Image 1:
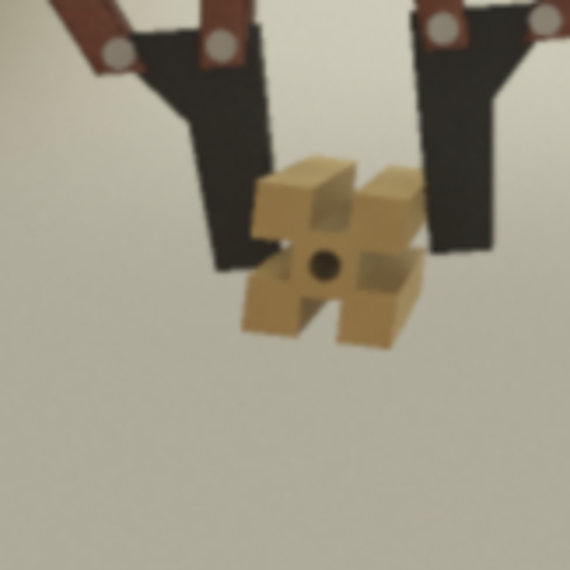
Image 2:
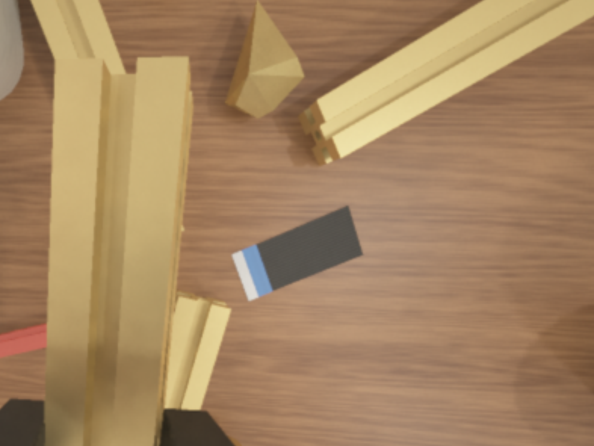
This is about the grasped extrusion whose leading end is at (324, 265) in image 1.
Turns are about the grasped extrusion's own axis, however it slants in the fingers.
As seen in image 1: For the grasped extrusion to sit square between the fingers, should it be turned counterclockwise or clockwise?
Counterclockwise
